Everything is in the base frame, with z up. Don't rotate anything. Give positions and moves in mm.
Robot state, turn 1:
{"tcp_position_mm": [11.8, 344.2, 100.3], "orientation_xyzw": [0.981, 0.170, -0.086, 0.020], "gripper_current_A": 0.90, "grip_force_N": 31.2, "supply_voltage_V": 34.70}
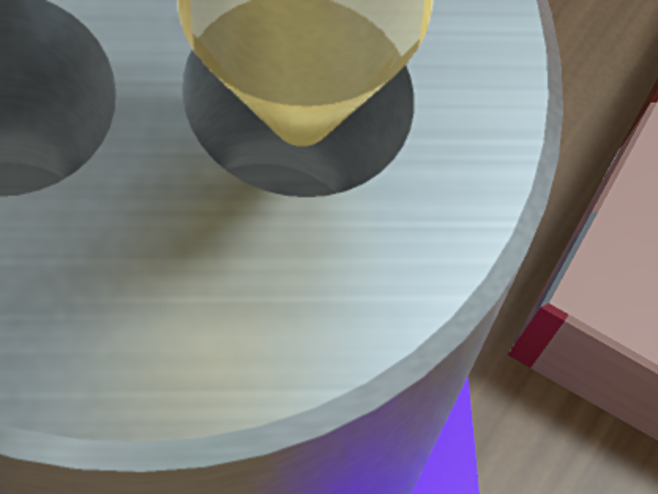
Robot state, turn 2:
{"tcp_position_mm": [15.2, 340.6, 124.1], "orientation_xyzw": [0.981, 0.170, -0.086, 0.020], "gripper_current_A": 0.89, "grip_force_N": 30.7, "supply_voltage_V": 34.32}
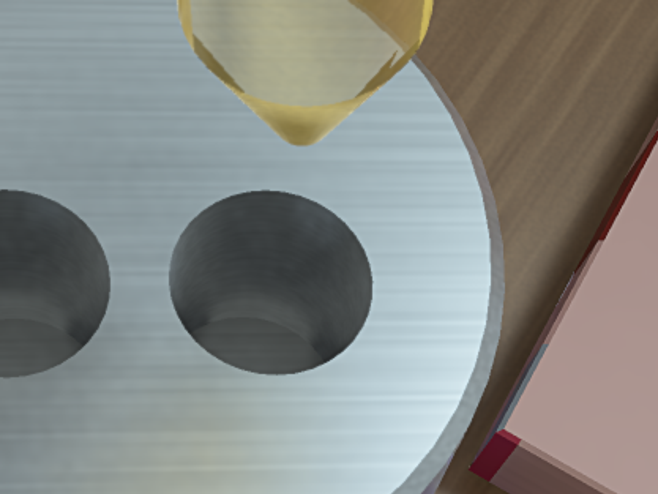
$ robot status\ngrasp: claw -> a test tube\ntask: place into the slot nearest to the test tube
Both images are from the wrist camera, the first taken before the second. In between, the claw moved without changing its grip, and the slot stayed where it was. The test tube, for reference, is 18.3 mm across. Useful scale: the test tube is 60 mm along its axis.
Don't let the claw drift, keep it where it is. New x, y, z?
[15.2, 340.6, 124.1]

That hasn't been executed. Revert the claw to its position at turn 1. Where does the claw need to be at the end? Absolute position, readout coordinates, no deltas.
[11.8, 344.2, 100.3]
